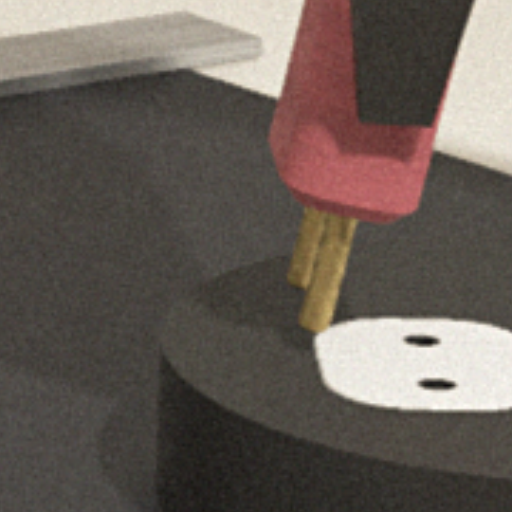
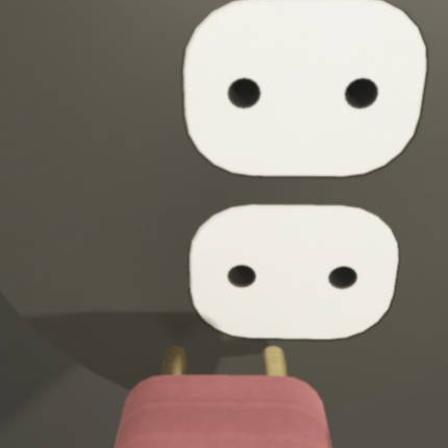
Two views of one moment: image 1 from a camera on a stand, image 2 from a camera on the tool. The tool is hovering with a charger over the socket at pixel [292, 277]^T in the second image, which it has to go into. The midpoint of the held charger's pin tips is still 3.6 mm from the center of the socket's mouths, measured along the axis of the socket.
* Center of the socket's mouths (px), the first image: (429, 362)
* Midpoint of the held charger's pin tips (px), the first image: (306, 307)
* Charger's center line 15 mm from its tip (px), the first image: (332, 208)
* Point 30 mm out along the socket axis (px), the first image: (440, 154)
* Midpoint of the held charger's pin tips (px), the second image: (224, 354)
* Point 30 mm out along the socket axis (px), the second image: (309, 409)
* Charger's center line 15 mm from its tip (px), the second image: (223, 405)
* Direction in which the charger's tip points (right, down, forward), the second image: [0.03, -0.24, 0.97]
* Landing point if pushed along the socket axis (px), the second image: (224, 341)
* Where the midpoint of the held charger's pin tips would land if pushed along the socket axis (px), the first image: (305, 330)
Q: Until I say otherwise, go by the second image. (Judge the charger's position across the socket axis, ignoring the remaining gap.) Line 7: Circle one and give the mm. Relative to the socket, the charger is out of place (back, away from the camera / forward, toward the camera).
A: Back, away from the camera, 15.4 mm
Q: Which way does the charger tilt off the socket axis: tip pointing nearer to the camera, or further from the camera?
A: Further
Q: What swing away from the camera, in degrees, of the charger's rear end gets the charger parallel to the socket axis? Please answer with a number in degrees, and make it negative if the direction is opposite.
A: 11
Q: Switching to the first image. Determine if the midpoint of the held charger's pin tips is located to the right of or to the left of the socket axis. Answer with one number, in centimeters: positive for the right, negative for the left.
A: -1.76
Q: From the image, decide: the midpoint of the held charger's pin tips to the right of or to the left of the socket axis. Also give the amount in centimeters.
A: 1.76 cm left
